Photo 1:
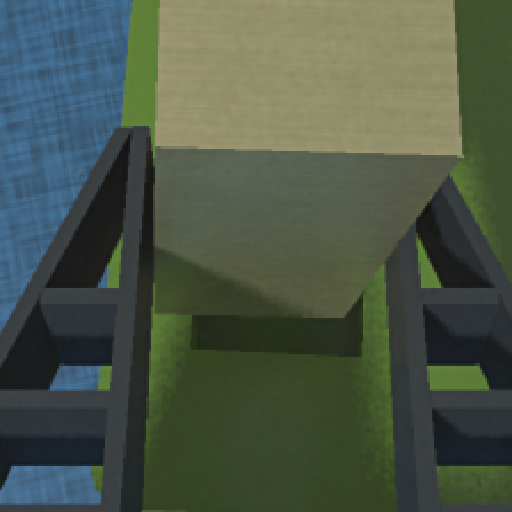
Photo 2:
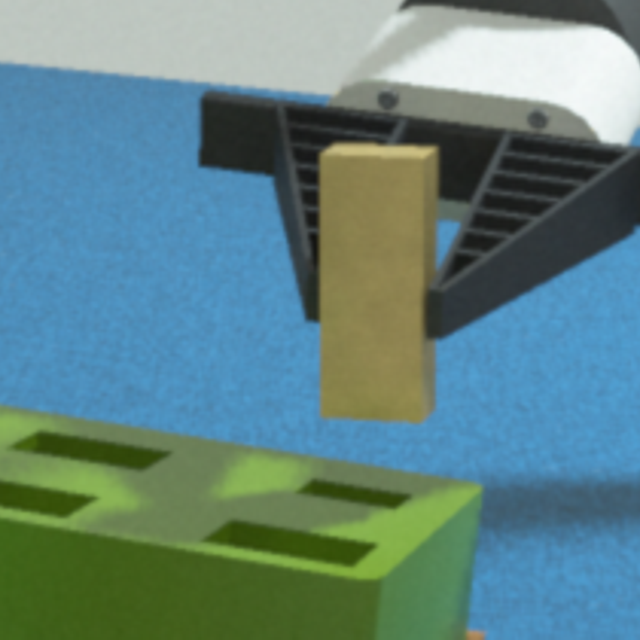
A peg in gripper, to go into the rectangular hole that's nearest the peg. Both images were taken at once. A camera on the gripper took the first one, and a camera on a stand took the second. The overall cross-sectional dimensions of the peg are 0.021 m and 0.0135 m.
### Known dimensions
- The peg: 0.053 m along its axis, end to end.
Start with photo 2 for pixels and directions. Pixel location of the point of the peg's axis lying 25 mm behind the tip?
(378, 290)

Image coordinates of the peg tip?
(377, 413)

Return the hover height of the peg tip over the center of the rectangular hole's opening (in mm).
17.4

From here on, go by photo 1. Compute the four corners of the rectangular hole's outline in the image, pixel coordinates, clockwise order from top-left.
(196, 239), (365, 247), (362, 357), (189, 349)

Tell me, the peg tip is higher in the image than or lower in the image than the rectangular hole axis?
higher

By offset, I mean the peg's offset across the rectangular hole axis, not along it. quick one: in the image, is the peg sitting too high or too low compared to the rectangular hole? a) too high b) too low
a

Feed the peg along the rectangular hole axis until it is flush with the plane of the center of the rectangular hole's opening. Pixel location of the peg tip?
(251, 288)

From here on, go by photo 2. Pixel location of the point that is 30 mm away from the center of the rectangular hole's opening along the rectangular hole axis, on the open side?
(369, 348)

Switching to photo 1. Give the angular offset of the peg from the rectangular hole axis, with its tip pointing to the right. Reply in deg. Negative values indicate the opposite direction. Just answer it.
-5

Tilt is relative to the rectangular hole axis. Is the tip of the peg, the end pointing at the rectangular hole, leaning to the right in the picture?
No

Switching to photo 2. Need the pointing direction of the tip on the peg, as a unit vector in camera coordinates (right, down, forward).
[-0.01, 1.00, 0.08]

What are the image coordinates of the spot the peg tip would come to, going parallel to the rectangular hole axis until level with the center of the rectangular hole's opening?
(368, 497)

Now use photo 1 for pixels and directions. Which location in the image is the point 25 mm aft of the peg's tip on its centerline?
(270, 187)

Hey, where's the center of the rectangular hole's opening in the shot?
(278, 297)

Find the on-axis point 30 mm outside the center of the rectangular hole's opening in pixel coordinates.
(280, 240)

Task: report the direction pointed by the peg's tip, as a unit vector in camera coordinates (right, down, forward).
[-0.09, 0.32, 0.94]

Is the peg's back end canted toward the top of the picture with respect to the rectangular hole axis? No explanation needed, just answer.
yes

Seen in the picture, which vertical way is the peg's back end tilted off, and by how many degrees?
Up, 2°

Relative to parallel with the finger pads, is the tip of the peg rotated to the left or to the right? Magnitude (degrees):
5° left

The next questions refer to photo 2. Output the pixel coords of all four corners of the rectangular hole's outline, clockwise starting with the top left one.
(293, 492), (313, 478), (413, 495), (396, 509)

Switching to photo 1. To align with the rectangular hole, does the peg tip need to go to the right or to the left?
right

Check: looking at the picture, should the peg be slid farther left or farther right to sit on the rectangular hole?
Farther right

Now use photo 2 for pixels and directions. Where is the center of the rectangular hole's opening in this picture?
(354, 494)

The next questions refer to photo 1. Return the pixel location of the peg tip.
(249, 256)
